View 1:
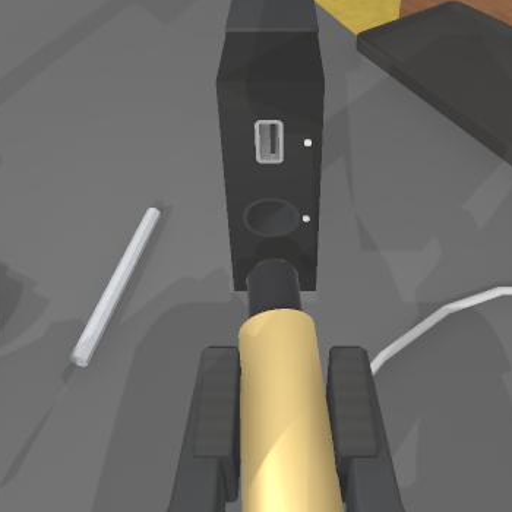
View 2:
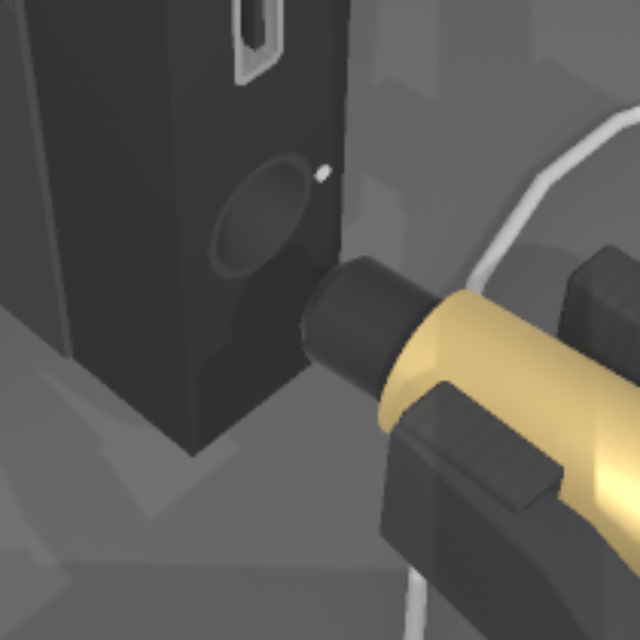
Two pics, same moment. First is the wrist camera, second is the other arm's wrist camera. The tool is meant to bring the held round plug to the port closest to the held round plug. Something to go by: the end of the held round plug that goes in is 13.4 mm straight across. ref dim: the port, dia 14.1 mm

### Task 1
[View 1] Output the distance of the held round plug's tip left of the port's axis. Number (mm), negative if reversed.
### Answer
-0.3

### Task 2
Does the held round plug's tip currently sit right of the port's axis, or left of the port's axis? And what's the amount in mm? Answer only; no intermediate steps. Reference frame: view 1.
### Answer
right, 0.3 mm

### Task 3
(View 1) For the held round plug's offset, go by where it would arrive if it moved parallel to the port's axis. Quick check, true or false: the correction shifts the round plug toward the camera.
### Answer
True

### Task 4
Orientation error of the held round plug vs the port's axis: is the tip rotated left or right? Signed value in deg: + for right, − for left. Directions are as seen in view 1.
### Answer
-6
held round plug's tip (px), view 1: [271, 269]
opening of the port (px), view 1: [271, 218]
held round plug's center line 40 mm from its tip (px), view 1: [291, 498]
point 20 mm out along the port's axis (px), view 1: [269, 295]
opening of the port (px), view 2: [260, 216]
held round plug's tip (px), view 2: [326, 299]
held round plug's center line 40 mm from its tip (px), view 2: [633, 486]
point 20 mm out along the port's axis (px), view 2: [392, 310]
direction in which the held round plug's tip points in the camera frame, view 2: [-0.75, -0.51, 0.42]
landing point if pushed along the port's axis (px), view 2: [262, 252]
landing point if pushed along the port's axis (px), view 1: [272, 232]

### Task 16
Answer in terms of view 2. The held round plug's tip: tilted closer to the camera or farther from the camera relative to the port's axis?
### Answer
closer

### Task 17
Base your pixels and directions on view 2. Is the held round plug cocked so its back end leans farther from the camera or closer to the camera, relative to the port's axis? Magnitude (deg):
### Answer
farther, 5°
